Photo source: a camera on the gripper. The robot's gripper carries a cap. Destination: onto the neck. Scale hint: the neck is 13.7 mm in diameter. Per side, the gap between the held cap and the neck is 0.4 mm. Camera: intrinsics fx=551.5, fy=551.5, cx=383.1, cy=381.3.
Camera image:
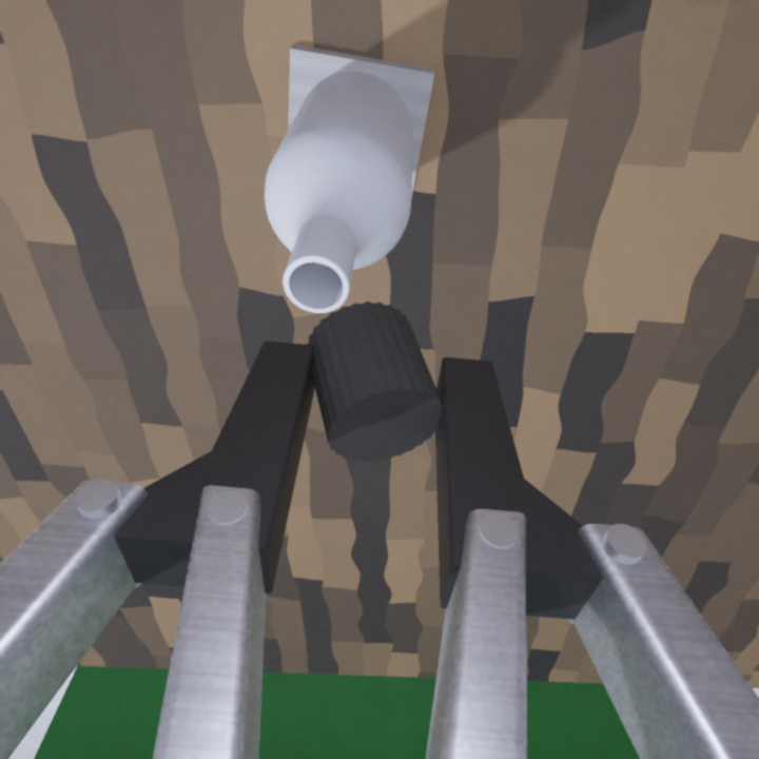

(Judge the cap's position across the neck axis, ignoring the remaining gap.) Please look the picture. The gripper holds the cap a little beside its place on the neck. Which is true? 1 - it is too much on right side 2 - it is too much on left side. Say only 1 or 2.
1

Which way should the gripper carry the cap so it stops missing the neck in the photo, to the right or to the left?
It should carry it to the left.

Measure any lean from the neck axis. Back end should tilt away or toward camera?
toward

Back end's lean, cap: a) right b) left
a

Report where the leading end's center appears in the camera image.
(359, 342)

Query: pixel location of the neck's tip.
(316, 286)

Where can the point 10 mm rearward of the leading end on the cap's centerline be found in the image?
(372, 384)

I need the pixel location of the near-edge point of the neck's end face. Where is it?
(320, 257)

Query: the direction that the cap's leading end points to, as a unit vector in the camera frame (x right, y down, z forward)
[-0.25, -0.75, 0.61]

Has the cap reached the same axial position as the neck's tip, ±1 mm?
No

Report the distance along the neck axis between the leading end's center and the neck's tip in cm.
1.80 cm

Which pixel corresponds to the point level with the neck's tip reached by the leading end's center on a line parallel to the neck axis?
(366, 288)

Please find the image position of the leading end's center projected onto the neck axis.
(302, 339)

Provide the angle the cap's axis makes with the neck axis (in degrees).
19.6°
